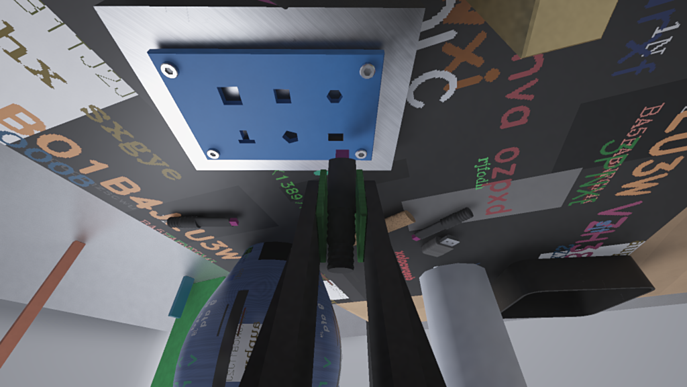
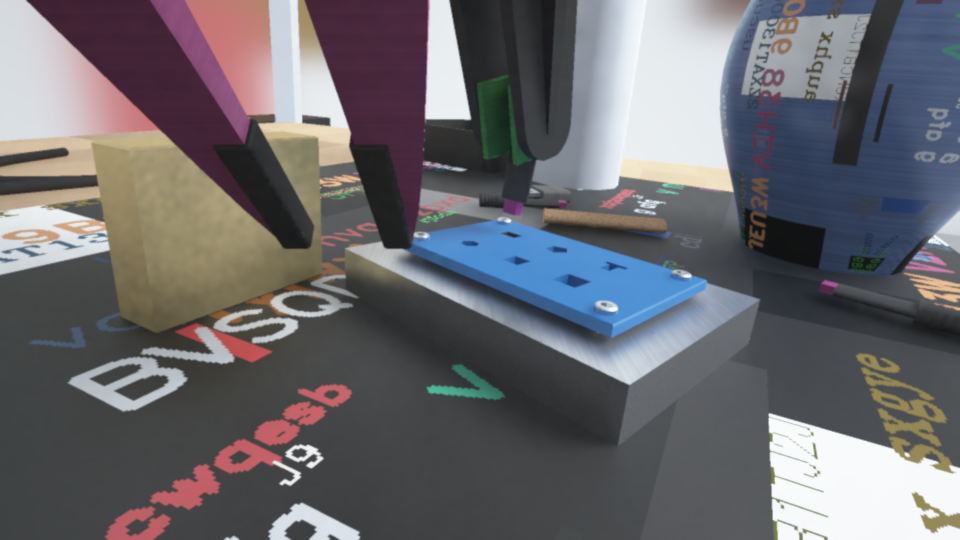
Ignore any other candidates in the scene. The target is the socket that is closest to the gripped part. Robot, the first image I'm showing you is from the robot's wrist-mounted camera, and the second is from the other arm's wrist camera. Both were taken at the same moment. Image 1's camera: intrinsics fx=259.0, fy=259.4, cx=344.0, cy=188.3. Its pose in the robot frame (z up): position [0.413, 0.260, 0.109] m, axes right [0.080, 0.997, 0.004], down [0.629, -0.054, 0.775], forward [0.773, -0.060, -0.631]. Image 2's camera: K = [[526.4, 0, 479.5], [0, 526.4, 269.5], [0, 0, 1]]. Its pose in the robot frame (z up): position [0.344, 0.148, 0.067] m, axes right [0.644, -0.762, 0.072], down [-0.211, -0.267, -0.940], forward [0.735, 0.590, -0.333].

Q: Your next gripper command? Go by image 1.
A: Tilt the gripped part's tail end 8° to the near side, pivoting on its tip. Move the gripped part 3.0 mm left and 2.7 mm to the near side. Then slide it straight in.
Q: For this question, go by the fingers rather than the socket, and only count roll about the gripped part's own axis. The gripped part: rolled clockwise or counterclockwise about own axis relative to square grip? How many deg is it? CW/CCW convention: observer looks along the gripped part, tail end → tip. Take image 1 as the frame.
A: 0°
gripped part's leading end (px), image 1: (342, 151)
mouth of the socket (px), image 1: (335, 137)
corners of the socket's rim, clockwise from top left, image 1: (328, 133), (343, 133), (343, 140), (328, 140)
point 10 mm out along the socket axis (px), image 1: (335, 152)
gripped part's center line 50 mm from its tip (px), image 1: (340, 268)
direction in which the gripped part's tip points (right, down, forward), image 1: [0.01, -0.85, 0.52]
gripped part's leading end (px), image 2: (511, 213)
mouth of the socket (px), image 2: (511, 234)
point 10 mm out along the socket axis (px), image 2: (513, 206)
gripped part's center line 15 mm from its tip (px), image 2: (519, 170)
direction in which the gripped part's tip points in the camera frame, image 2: [-0.17, 0.95, 0.25]
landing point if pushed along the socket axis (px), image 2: (510, 231)
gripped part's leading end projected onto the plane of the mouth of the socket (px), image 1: (342, 142)
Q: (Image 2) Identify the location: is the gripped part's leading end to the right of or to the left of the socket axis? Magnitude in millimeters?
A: left, 0.5 mm
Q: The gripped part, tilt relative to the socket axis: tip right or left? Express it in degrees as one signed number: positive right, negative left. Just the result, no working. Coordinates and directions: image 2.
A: -5
